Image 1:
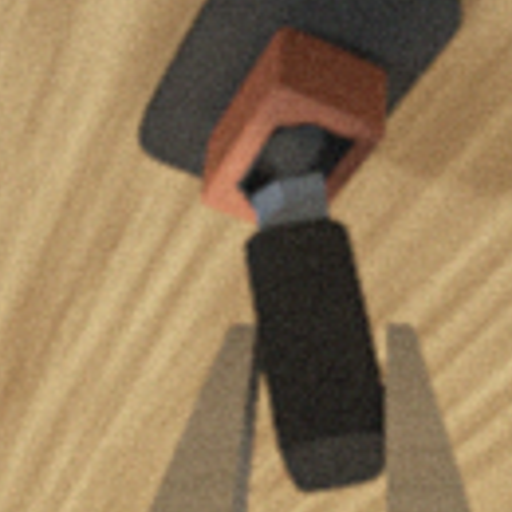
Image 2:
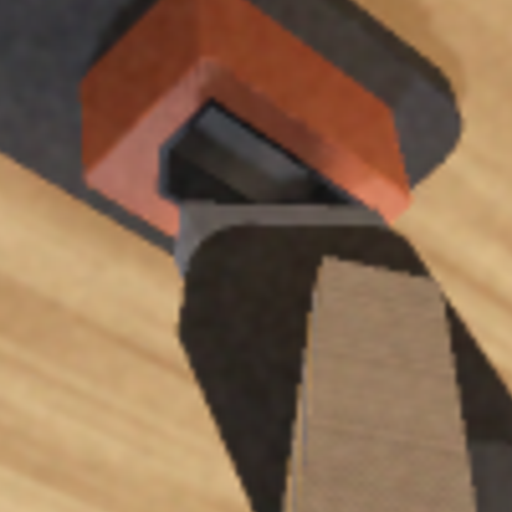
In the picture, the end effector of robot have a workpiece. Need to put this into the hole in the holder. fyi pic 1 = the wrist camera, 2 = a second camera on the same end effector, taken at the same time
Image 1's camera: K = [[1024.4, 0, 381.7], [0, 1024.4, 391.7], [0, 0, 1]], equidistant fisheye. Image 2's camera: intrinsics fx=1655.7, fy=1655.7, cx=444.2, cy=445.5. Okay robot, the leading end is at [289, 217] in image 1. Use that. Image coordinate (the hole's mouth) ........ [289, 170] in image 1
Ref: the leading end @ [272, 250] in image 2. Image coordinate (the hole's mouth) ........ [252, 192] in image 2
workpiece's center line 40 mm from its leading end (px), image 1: [338, 463]
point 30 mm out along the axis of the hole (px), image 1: [276, 323]
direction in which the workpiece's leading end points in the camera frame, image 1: [-0.20, -0.88, 0.43]
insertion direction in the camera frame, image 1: [0.00, -0.83, 0.56]
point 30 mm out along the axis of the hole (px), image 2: [284, 411]
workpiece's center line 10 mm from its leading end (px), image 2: [303, 305]
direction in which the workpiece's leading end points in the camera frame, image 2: [-0.35, -0.59, 0.73]
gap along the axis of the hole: 9 mm
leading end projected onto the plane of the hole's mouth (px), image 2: [263, 188]
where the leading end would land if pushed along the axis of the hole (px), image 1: [293, 174]

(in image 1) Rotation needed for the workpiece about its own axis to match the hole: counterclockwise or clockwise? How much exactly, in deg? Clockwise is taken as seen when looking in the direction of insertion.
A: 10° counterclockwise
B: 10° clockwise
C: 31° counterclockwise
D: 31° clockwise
D

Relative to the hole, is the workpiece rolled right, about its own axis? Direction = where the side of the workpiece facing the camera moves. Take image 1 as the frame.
no

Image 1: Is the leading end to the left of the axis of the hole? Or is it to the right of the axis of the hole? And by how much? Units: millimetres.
right, 1 mm

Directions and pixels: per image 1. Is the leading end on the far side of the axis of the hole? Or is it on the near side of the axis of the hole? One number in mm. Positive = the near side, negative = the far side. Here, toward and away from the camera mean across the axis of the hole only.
-1

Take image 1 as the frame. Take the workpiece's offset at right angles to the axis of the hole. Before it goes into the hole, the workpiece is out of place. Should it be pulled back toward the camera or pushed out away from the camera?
Pulled back

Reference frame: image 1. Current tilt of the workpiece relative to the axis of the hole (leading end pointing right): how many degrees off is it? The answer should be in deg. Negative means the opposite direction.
-12

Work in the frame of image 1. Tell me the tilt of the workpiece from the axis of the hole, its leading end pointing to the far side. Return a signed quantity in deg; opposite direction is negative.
-7
